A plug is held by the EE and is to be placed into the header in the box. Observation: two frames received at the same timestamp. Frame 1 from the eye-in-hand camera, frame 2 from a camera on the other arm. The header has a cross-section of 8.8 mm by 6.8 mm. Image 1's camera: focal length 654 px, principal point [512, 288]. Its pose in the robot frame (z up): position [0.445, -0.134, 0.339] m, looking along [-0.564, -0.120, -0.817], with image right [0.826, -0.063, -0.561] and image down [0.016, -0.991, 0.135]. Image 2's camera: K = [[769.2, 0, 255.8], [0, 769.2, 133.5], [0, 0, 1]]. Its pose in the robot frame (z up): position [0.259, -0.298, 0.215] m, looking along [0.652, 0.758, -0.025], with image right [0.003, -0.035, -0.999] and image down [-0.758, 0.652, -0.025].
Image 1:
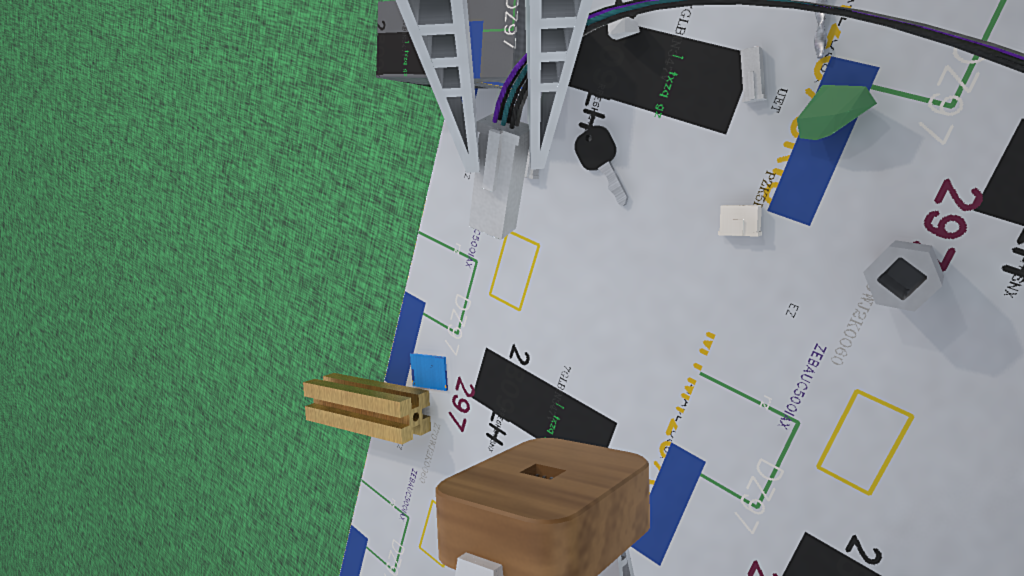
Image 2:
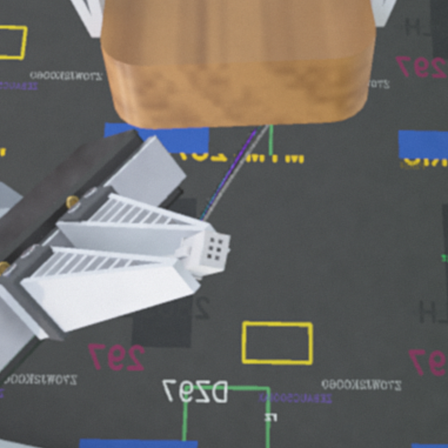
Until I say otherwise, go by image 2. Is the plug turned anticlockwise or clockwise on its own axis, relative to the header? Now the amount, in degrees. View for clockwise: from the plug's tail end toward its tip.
9° anticlockwise

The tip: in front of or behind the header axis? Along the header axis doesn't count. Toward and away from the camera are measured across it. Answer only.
In front

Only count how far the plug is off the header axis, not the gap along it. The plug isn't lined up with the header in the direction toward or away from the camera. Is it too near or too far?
Too near

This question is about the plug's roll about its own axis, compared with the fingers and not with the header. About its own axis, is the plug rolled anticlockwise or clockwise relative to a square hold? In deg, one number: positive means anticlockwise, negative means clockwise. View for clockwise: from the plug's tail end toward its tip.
-32

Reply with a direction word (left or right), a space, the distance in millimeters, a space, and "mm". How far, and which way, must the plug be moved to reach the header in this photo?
right 8.0 mm

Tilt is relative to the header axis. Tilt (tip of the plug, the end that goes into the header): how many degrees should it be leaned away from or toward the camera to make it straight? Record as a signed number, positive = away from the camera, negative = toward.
28°

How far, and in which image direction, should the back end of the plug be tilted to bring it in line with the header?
17° to the right

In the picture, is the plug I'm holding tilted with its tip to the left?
No

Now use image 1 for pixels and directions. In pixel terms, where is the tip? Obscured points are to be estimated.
[492, 228]

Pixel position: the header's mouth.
[542, 471]

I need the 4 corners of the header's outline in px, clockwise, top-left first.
[519, 472], [535, 463], [566, 470], [550, 479]

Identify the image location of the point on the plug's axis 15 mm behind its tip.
[500, 167]

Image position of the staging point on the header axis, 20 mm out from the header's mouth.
[540, 387]

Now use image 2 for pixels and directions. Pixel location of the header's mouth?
[239, 60]

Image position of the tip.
[214, 250]

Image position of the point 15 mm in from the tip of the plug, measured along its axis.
[199, 255]

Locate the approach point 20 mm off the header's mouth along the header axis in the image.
[242, 128]

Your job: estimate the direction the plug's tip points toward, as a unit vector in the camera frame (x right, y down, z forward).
[0.31, -0.23, -0.92]

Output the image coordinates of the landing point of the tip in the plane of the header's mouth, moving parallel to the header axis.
[198, 84]

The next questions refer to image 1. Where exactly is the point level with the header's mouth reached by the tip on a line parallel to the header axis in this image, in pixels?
[502, 476]
